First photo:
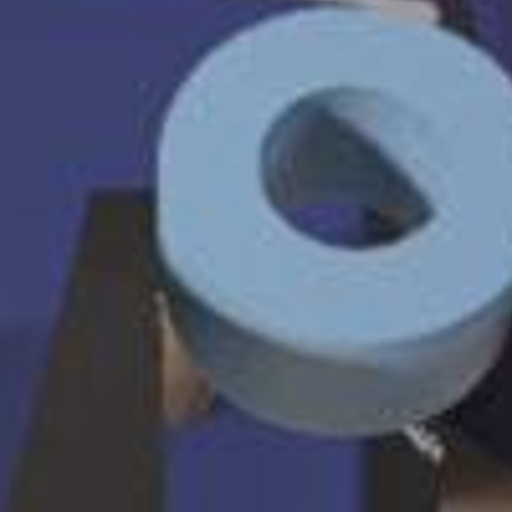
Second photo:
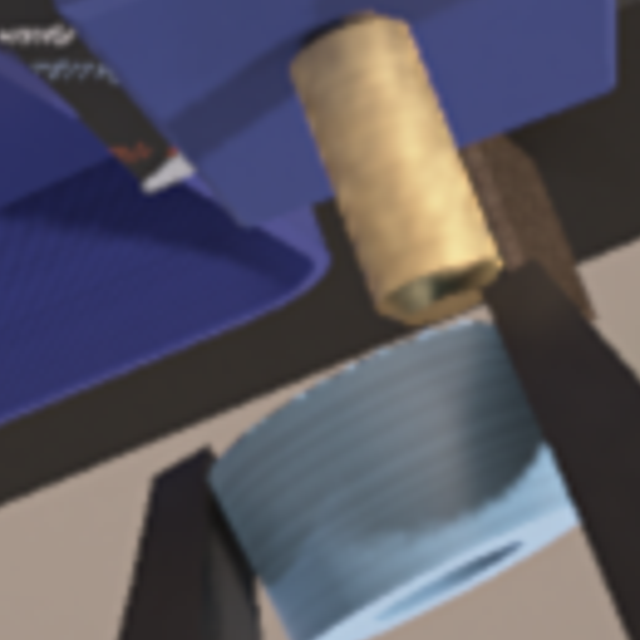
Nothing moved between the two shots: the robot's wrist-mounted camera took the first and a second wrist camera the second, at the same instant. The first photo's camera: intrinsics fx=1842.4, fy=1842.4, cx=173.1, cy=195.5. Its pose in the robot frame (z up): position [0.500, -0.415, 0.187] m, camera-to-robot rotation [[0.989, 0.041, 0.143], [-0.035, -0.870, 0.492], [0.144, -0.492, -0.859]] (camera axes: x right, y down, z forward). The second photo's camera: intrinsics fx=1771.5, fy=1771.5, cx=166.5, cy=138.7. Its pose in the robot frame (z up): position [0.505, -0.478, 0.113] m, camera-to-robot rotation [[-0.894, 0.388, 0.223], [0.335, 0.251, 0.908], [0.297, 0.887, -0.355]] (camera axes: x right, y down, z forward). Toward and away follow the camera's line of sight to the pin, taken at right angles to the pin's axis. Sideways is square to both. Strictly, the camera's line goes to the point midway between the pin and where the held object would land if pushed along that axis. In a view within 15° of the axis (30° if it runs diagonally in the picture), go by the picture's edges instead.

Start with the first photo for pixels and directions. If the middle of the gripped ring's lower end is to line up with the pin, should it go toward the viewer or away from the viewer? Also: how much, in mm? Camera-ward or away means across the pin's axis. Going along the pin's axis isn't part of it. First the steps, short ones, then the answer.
The first photo: leading end at (337, 274), pin at (201, 238)
The second photo: leading end at (354, 403), pin at (447, 307)
Let g be the gap along the axis, d the offset away from the first photo's camera, and s the offset to the right in the first photo
s ≈ 8.5 mm
In the first photo it looks 0.5 mm out along the axis: 0.5 g + 0.87 d - 0.06 s = 0.5
In the second photo it looks 3.7 mm out along the axis: 0.98 g + 0.21 d - 0.06 s = 3.7
Solving: g = 4.6 mm, d = -1.5 mm
=> away, 1.5 mm

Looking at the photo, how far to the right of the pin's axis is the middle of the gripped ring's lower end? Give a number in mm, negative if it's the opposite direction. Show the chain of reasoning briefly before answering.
Leading end at (337, 274), pin at (201, 238)
Gap along the axis ≈ 4.7 mm
Pushed straight on, it lands at (320, 308)
Its miss has a component of 136.4 px to the right
Scale that way ≈ 15.97 px/mm
Offset = 136.4 / 15.97 = 8.5 mm
=> 8.5

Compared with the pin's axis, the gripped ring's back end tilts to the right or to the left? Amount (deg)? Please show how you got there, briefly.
Leading end at (337, 274)
10 mm back along its center line: (349, 190)
If it were straight, that would be at (376, 192)
The difference has a component of 25.7 px to the left
At about 18.07 px/mm, that's 25.7 / 18.07 = 1.4 mm
Its back end leans asin(1.4 / 10) = 8° that way, so its leading end points to the right
=> left, 8°

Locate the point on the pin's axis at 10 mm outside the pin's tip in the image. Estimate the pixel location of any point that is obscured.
(228, 157)

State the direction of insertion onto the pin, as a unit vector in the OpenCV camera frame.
[-0.14, 0.49, 0.86]

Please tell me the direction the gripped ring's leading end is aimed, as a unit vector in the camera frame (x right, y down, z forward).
[0.00, 0.50, 0.86]

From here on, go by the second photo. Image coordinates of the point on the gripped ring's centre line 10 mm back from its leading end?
(429, 542)

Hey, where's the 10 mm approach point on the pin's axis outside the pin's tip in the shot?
(500, 448)

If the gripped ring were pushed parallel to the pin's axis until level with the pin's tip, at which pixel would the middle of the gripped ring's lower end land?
(330, 336)
